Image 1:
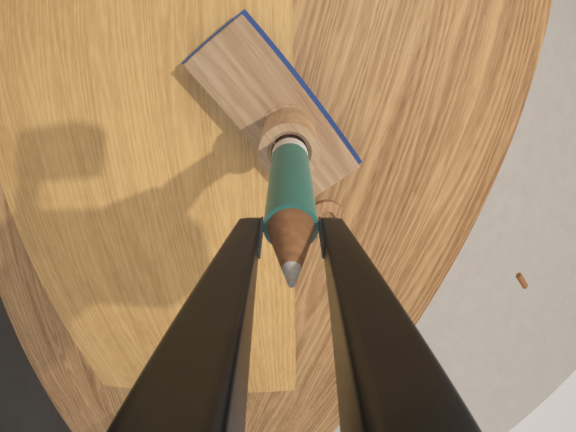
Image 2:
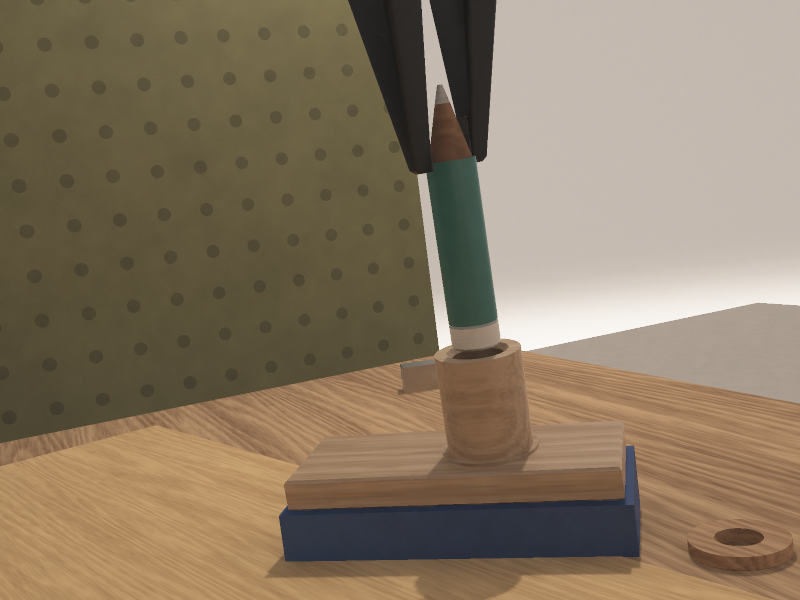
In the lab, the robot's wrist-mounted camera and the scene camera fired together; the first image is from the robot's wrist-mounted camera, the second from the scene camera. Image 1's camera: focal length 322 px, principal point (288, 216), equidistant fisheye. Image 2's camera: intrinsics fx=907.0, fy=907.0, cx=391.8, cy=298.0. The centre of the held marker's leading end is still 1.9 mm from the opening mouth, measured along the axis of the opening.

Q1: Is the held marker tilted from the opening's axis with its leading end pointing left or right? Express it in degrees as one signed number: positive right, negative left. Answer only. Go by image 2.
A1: 0
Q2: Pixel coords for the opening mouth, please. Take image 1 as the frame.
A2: (289, 152)
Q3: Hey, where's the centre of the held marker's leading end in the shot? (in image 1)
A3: (289, 153)
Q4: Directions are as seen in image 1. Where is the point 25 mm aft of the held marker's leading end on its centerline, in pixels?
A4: (290, 173)
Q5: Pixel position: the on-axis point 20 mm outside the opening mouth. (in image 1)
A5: (289, 167)
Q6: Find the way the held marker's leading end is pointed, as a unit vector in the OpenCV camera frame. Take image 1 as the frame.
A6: [0.00, -0.52, 0.85]
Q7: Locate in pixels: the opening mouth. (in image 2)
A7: (477, 350)
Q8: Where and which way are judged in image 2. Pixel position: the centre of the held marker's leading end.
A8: (476, 345)
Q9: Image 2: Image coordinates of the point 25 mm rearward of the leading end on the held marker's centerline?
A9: (467, 279)
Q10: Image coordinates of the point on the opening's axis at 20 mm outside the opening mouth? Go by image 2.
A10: (469, 297)
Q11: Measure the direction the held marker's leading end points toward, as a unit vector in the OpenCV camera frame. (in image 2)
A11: [0.15, 0.97, 0.19]
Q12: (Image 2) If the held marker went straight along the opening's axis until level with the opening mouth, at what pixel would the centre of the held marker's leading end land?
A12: (477, 350)
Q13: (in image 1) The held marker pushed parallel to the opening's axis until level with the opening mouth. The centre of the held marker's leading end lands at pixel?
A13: (289, 152)
